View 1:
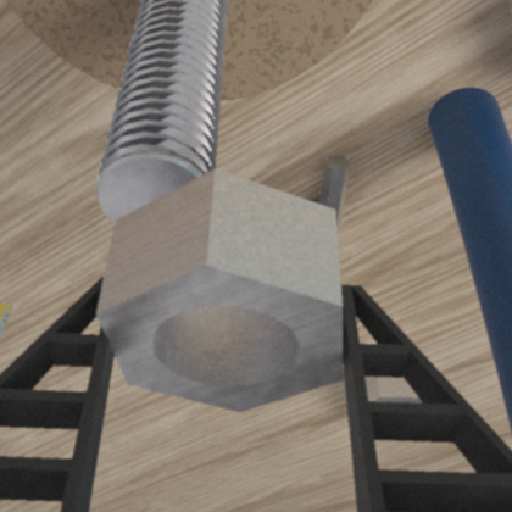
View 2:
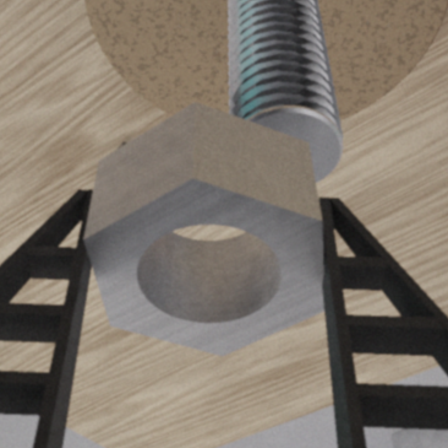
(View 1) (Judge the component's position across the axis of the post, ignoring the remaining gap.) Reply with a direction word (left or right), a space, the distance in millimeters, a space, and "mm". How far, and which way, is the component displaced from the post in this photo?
right 13.1 mm
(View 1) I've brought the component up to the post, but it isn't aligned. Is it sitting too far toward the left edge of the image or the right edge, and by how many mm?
The right edge, 13.1 mm
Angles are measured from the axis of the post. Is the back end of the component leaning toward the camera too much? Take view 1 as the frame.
No
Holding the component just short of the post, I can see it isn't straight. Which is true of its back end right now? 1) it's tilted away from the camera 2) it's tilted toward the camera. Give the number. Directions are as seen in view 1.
1
